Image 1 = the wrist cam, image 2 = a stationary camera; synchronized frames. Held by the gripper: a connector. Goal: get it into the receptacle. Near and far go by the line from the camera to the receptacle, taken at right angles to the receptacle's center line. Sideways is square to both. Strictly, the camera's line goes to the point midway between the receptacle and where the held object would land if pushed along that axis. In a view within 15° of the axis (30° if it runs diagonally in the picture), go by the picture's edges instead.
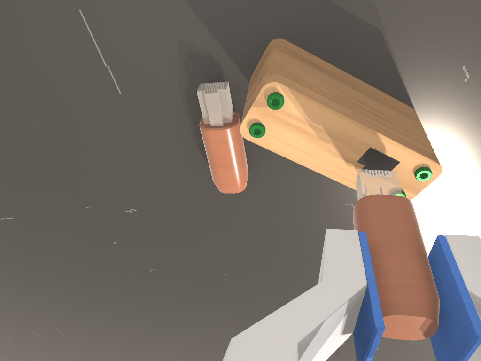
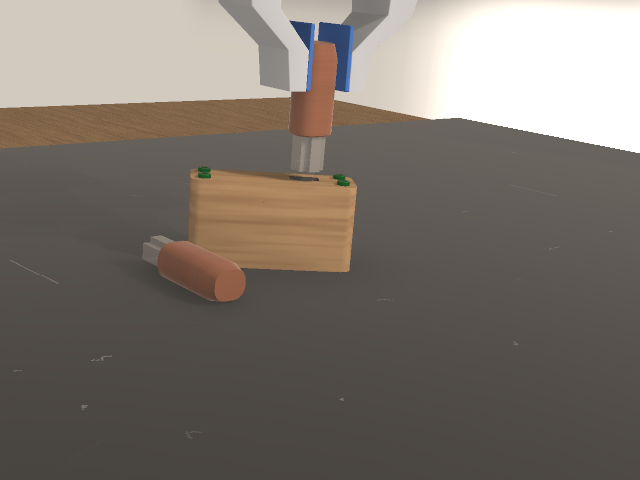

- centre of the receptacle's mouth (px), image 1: (378, 161)
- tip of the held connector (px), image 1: (375, 176)
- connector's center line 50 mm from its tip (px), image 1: (403, 321)
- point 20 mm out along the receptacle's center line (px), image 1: (389, 203)
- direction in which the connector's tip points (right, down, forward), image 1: [0.14, -0.68, 0.72]
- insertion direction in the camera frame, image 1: [0.12, -0.65, 0.75]
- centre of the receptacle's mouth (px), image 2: (304, 178)
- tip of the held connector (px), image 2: (306, 169)
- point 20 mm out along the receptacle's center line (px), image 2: (307, 130)
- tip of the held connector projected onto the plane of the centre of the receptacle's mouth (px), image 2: (305, 180)
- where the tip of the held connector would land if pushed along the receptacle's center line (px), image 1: (373, 168)
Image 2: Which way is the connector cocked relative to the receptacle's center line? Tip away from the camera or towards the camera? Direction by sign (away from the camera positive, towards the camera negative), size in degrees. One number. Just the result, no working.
2
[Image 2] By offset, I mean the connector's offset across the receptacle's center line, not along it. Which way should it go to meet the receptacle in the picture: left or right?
Left
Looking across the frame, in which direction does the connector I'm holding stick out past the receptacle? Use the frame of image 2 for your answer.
To the right.
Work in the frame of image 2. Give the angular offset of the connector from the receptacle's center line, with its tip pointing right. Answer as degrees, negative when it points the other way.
0
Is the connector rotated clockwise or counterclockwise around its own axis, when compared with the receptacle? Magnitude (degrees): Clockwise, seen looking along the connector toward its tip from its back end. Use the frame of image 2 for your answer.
counterclockwise, 28°
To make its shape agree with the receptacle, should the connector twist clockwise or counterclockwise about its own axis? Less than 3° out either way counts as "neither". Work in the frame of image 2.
clockwise
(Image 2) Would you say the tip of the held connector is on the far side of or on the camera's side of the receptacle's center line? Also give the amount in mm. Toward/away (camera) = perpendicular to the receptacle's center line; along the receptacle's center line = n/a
camera's side, 3.1 mm
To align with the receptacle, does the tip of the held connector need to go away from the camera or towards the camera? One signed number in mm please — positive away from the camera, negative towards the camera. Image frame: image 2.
3.1
